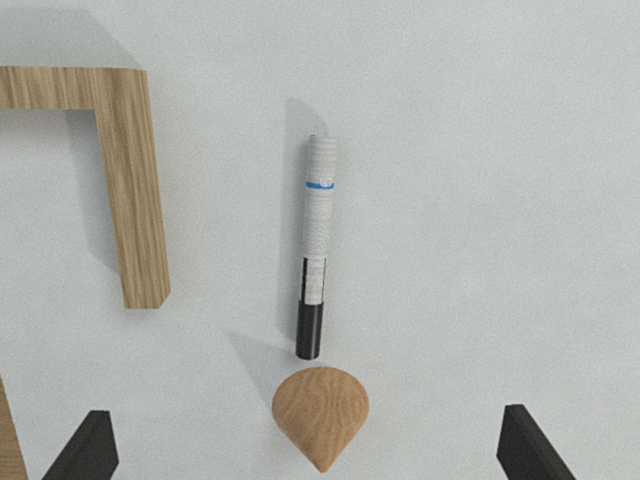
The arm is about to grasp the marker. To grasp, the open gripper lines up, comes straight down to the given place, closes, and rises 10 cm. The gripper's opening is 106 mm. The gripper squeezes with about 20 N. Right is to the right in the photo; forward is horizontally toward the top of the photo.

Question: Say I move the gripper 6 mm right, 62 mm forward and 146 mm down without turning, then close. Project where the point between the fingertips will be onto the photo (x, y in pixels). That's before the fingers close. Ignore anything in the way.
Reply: (318, 148)

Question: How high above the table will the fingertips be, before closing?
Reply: 7 mm

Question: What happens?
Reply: It's held firmly, and lifts cleanly.
